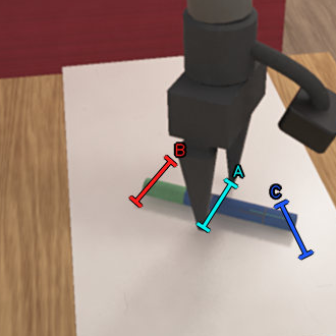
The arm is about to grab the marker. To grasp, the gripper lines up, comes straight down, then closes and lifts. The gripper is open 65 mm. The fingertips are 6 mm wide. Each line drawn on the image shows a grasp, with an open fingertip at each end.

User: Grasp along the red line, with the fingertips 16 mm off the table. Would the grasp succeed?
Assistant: No.
